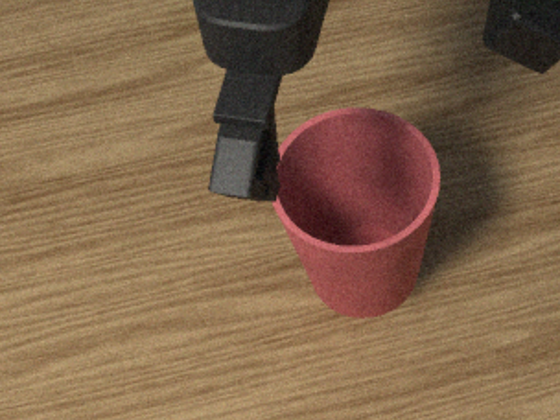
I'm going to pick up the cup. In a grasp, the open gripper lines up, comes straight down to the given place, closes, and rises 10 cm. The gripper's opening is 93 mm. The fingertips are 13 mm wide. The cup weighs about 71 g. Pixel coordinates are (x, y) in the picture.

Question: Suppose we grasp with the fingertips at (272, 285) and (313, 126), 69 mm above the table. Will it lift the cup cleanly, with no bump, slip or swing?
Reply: No.
